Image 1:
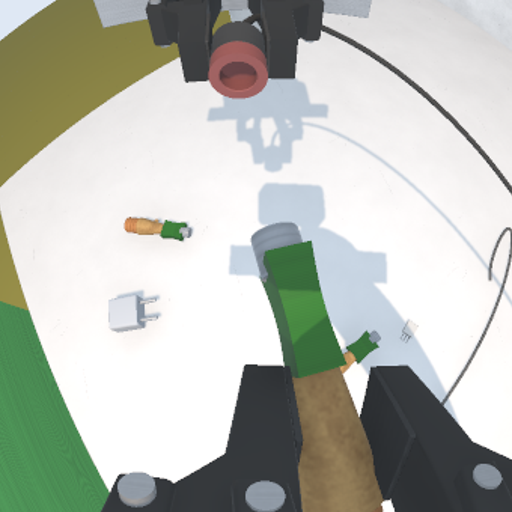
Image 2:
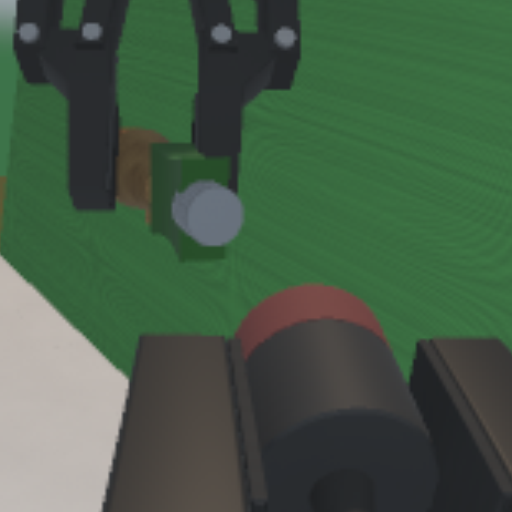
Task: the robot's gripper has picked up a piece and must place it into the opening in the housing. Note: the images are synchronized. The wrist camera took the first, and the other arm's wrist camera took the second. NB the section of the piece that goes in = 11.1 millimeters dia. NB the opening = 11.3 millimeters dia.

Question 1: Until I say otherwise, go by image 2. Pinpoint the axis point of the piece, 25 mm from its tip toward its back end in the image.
(178, 193)

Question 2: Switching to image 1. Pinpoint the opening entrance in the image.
(238, 77)

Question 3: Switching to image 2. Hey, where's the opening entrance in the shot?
(307, 357)

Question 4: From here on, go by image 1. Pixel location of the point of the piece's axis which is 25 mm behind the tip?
(305, 342)

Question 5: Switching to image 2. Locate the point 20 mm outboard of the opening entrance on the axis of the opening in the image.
(286, 282)

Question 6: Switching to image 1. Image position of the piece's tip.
(273, 232)

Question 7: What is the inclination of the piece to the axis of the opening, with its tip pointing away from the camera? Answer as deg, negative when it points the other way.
-9

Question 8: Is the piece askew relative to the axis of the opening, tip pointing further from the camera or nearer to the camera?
Nearer

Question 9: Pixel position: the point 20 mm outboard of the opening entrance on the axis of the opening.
(238, 117)

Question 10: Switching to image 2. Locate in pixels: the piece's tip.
(215, 217)

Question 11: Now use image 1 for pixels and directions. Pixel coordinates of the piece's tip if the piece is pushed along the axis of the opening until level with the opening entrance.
(265, 85)

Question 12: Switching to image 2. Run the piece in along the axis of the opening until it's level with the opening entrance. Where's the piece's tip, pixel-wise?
(233, 380)

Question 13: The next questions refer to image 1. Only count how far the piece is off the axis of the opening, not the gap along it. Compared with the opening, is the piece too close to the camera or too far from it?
Too far

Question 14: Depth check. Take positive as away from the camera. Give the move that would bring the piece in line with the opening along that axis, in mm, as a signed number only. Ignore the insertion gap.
-3.6

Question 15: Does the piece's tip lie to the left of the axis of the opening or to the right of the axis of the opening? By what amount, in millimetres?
Right, 8.2 mm
